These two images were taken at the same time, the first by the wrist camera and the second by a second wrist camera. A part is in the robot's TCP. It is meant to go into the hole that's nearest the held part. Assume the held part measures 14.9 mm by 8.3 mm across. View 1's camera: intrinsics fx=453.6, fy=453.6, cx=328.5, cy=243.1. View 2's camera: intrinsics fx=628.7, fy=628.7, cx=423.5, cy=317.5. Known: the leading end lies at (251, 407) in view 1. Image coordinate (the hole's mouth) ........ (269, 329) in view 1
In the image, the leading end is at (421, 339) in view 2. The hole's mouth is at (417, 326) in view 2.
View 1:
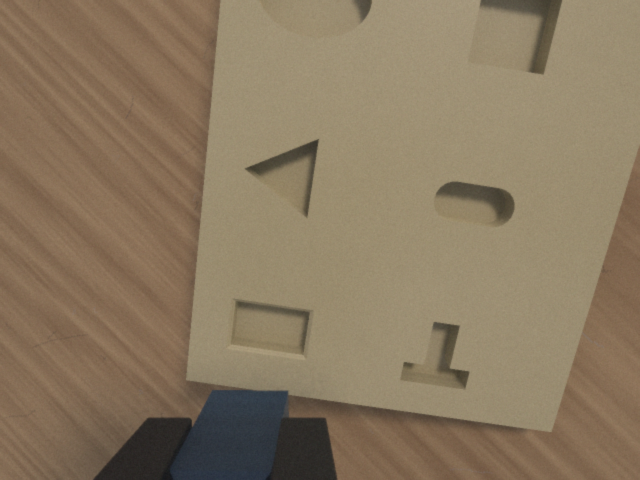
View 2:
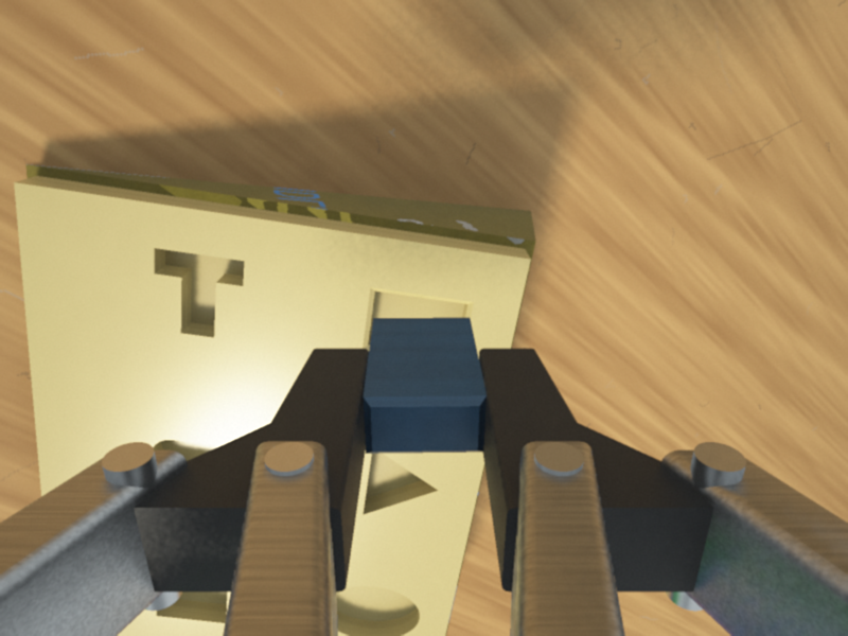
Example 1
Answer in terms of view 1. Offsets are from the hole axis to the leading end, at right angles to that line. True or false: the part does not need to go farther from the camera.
True
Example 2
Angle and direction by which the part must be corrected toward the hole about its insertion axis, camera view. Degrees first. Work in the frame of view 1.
9° clockwise
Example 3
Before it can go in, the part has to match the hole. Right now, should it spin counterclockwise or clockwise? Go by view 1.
clockwise
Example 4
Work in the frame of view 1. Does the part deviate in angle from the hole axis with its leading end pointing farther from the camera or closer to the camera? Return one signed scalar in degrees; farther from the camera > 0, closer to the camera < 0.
2
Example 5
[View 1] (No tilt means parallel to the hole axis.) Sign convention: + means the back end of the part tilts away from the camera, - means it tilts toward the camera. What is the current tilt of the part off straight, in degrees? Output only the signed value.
-2
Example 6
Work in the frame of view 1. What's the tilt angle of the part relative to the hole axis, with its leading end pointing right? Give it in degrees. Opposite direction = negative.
1
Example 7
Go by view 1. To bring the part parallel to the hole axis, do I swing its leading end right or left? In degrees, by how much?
left, 1 deg
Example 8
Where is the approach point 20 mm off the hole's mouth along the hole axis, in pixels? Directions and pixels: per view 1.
(255, 371)
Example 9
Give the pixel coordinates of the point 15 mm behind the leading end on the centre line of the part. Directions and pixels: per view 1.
(235, 455)
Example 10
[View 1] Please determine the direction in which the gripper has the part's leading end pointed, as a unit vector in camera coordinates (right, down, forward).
[0.02, -0.19, 0.98]
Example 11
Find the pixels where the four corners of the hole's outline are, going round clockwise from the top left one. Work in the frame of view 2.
(374, 292), (468, 305), (457, 359), (367, 346)
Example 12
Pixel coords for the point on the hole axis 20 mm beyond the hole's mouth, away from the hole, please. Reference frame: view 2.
(416, 373)
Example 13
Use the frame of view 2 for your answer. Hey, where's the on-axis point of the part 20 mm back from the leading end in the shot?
(424, 407)
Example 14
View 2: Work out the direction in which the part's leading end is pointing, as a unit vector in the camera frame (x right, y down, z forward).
[-0.02, -0.41, 0.91]
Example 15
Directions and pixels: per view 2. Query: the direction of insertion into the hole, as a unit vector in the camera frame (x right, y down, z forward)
[-0.01, -0.37, 0.93]
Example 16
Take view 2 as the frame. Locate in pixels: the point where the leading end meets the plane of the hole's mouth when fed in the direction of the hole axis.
(421, 293)
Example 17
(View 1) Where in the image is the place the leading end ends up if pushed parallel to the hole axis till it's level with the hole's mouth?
(267, 355)
